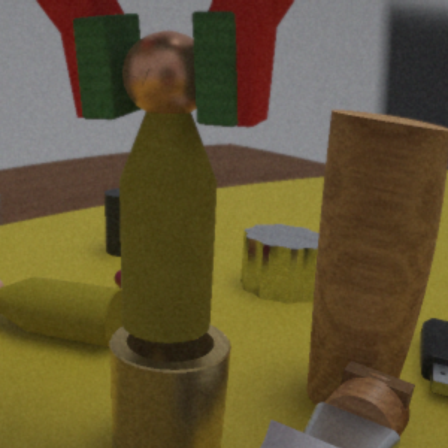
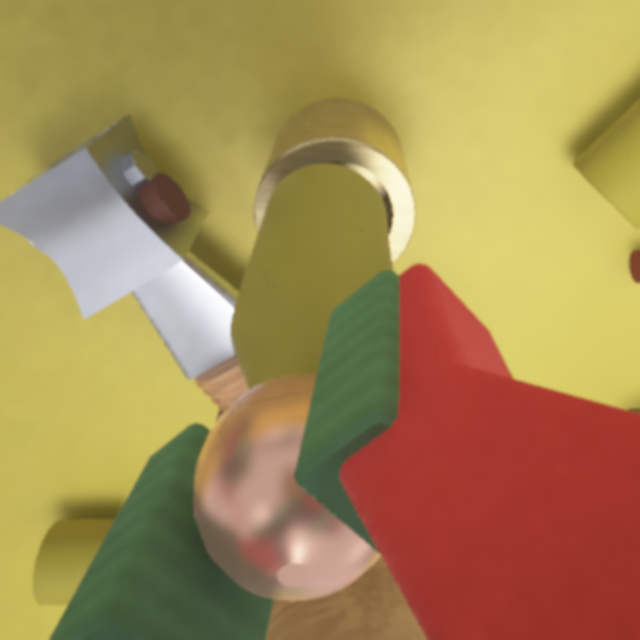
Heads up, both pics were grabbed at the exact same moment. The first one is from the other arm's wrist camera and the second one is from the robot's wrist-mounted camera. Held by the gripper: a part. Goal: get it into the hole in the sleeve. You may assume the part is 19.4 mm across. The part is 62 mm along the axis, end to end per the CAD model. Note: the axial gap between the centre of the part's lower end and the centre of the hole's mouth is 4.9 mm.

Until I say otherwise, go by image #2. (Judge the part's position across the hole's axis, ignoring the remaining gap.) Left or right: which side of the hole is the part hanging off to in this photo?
left

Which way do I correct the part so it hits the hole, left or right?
right

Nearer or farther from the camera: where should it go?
farther

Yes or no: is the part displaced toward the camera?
Yes

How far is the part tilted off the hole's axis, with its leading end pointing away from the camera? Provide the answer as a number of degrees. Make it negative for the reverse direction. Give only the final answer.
0

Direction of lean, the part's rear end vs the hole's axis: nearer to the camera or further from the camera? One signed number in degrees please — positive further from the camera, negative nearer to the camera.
0
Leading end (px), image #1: [165, 324]
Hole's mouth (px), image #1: [170, 340]
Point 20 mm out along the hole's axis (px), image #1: [172, 257]
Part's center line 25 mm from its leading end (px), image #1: [167, 214]
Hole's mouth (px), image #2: [335, 216]
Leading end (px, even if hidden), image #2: [326, 219]
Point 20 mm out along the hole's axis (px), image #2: [332, 273]
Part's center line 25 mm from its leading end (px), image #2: [319, 300]
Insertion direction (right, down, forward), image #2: [-0.09, -0.42, 0.91]
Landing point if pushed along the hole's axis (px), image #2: [327, 207]
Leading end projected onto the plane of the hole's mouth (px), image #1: [165, 344]

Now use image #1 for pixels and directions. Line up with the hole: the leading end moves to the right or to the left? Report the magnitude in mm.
Right, 1.1 mm

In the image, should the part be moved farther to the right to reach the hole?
Yes
